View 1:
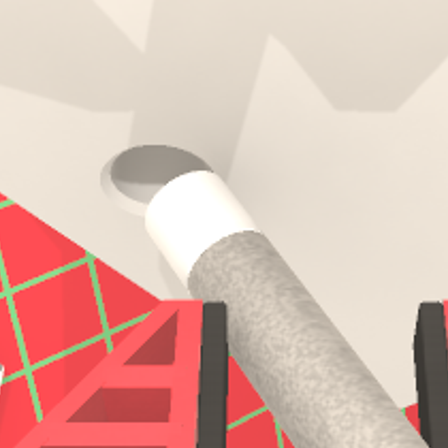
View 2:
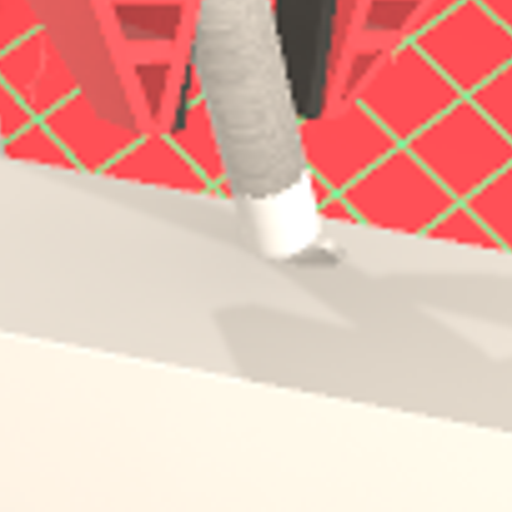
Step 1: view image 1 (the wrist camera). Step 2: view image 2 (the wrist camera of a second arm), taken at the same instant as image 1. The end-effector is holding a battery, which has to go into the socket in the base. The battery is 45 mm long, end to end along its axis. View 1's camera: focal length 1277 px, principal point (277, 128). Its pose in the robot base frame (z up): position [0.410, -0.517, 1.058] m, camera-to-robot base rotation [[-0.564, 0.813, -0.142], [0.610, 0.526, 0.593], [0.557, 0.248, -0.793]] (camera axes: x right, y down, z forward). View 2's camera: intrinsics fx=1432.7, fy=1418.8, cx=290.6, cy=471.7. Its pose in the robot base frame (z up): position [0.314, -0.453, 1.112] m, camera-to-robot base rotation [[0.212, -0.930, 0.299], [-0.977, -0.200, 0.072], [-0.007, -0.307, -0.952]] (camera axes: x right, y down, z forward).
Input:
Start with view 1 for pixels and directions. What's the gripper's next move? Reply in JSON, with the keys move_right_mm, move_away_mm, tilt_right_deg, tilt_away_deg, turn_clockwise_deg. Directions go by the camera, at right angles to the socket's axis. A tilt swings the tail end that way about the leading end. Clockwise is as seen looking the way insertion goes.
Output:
{"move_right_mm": -3.2, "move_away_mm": -0.5, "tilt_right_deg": -29, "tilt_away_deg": 9, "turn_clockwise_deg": 0}
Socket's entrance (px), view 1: (158, 182)
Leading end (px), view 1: (184, 204)
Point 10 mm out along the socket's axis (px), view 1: (152, 252)
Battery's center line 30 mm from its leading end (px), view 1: (319, 390)
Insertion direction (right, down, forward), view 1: [0.00, -0.75, 0.66]
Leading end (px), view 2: (282, 231)
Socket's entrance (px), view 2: (299, 248)
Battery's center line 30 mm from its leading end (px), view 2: (236, 50)
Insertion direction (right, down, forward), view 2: [-0.14, 0.87, 0.47]
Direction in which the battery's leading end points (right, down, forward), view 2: [0.18, 0.60, 0.78]
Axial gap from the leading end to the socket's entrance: 3 mm
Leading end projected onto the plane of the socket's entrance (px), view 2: (279, 249)
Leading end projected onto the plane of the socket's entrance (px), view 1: (185, 187)
